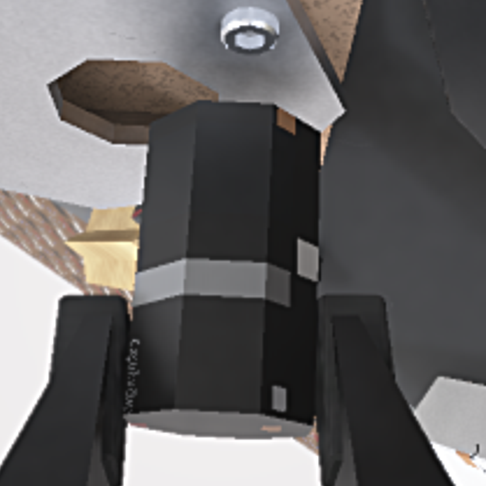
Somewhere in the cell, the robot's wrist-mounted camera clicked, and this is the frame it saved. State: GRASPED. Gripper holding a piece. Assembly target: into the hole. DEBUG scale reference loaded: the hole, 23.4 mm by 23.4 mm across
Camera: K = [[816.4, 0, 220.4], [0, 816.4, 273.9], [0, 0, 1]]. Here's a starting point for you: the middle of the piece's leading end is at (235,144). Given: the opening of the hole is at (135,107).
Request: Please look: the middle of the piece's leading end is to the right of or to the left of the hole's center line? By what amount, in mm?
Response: right, 14.1 mm

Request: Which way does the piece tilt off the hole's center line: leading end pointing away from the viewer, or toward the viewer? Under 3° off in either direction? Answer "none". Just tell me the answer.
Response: none

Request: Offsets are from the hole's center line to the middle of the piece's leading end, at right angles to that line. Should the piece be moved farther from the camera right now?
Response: Yes
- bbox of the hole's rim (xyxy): [49, 59, 218, 146]
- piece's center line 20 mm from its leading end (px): (226,284)
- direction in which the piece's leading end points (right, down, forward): [0.06, -0.95, 0.31]
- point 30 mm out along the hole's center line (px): (114,310)
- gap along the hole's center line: 6.6 mm
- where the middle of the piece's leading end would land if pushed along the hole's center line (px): (237,101)
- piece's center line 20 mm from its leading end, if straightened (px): (226,284)
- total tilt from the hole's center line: 0°
